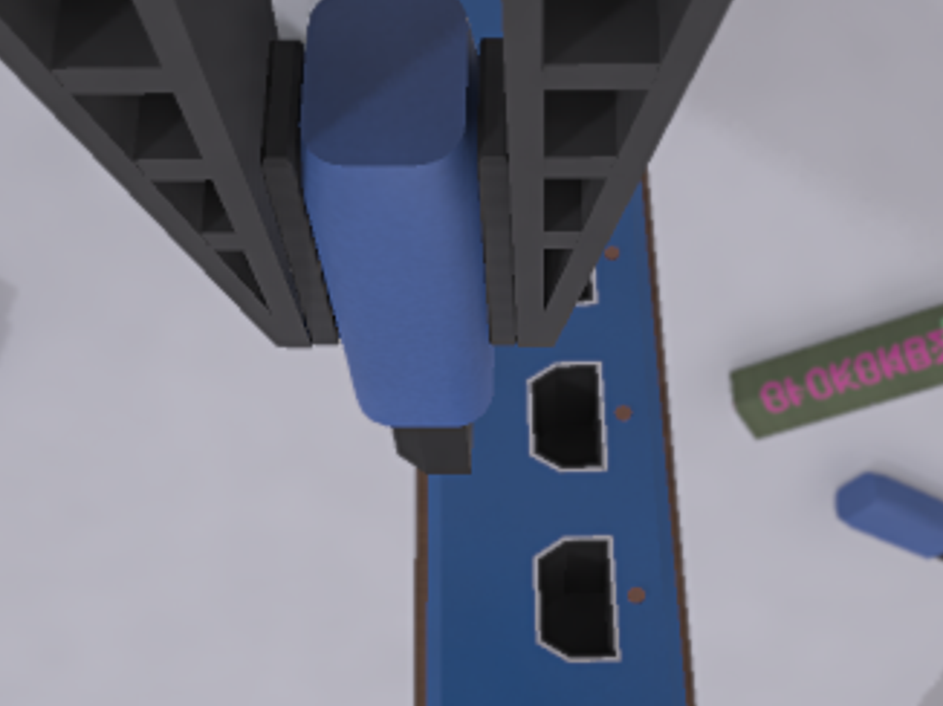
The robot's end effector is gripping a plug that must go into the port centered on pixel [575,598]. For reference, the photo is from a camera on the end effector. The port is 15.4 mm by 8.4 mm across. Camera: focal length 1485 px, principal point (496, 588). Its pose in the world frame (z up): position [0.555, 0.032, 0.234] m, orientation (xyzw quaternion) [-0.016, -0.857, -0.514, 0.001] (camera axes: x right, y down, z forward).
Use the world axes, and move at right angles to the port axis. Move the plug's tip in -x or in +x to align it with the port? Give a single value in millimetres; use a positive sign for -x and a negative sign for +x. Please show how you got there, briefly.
Move right ≈ 14.3 mm, along [-1.00, -0.01, -0.02]
Move away from the camera ≈ -10.6 mm, along [0.02, 0.00, -1.00]
x: 14.3 × -1.0 + -10.6 × 0.02 = -14.5 mm
Answer: 14.5
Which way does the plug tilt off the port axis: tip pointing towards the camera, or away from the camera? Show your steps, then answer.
Tip at (436, 411)
50 mm back along its center line: (389, 101)
If it were straight, that would be at (389, 29)
The difference has a component of 67.2 px towards the camera
At about 9.61 px/mm, that's 67.2 / 9.61 = 7.0 mm
Its rear end leans asin(7.0 / 50) = 8° that way, so its tip points away from the camera
Answer: away
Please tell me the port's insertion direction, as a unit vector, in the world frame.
[-0.01, 1.00, 0.00]
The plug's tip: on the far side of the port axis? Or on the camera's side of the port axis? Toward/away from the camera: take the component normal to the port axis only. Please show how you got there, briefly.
Tip at (436, 411), port at (575, 598)
Gap along the axis ≈ 23.6 mm
Pushed straight in, it lands at (449, 525)
Its miss has a component of 79.2 px away from the camera
Scale that way ≈ 7.44 px/mm
Offset = 79.2 / 7.44 = 10.6 mm
Answer: far side
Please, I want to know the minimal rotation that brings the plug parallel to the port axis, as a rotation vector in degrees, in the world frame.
[8, 0, 0]
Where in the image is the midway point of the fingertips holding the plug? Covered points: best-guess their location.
(417, 291)
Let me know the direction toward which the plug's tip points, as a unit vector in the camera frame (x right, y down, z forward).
[0.03, 0.34, 0.94]
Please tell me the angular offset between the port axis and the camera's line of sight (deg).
28
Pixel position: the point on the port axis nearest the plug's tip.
(578, 490)
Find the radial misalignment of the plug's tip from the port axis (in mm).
17.8
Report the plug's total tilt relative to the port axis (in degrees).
8
